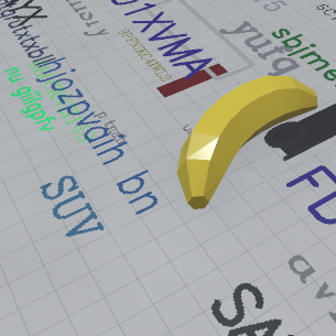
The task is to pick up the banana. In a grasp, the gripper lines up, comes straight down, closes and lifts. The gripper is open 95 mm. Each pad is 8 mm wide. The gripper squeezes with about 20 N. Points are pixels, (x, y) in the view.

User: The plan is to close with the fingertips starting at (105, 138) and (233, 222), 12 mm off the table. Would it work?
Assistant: No.
